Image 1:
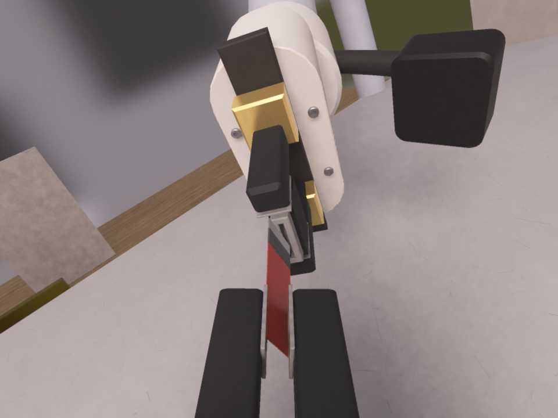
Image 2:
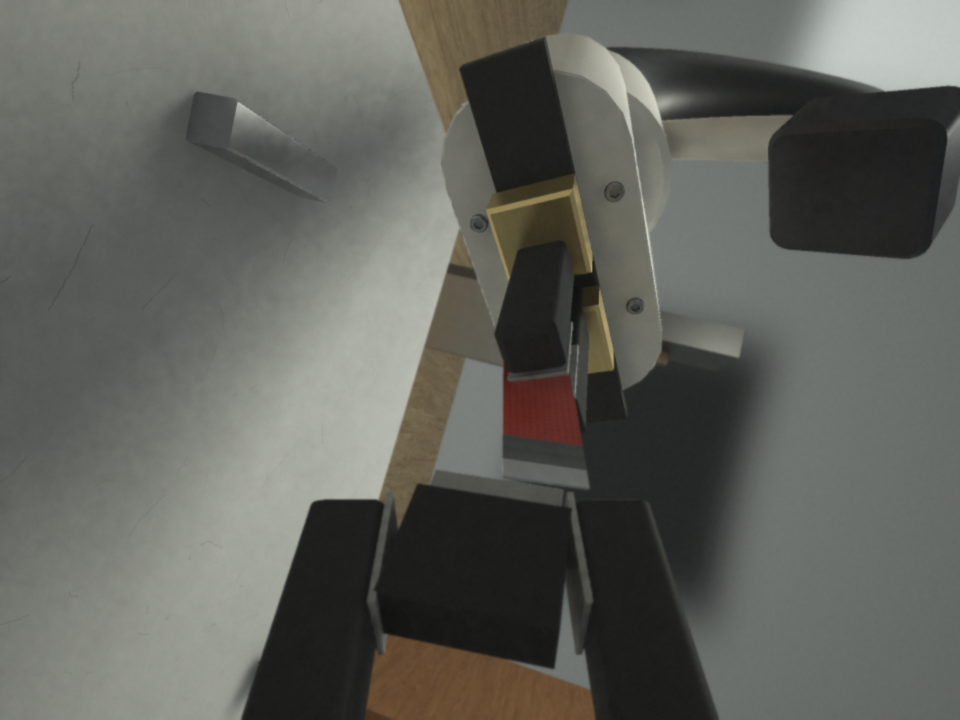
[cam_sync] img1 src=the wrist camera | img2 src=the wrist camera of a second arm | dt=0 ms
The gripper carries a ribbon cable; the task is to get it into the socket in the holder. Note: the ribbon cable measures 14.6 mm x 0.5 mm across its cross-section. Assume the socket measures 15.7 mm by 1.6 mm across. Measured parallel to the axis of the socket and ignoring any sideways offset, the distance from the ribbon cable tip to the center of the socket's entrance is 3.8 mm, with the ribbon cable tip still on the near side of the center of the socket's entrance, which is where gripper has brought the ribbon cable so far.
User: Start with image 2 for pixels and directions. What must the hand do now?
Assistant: Swing the ribbon cable's back end 10 degrees to the right, pivoting on its tip. Roll it 9 degrees clockwise, as seen from its back end. Shift the ribbon cable 7.2 mm to the left. Then slide it straight in.
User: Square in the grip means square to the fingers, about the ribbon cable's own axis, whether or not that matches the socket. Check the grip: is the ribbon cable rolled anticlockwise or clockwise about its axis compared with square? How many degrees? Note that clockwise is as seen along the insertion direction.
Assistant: 27 degrees anticlockwise
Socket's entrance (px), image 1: (287, 242)
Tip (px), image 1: (279, 232)
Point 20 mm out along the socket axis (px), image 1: (283, 284)
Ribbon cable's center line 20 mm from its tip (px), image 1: (279, 284)
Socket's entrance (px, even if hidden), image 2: (498, 491)
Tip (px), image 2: (545, 483)
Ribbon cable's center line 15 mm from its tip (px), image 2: (541, 422)
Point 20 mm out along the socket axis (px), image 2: (517, 414)
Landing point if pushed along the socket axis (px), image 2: (543, 500)
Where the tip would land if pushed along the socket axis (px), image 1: (280, 226)
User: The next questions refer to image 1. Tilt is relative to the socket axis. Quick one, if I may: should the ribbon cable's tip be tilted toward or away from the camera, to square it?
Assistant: Away
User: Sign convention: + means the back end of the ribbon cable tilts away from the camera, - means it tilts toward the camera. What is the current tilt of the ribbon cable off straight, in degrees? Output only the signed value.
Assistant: +9
